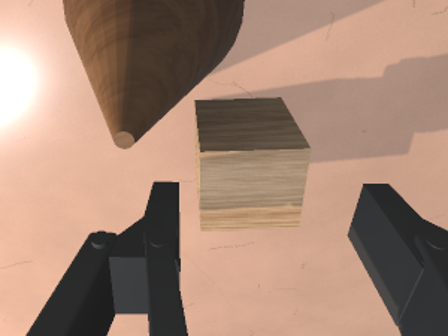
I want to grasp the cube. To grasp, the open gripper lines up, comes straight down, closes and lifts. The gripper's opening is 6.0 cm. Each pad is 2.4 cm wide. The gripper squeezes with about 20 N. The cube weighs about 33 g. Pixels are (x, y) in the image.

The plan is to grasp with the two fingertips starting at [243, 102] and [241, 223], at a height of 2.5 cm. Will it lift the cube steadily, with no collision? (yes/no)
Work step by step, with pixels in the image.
Way in: clear.
The fingers overlap it by 1.3 cm from their tips.
Width at the pads: 3.8 cm
Once gripped, the pads press on it head-on.
Weight: about 33 g
Center of mass: [243, 160], 0.1 cm horizontally from the middle of where it's gripped
The pads can hold that.
Answer: yes
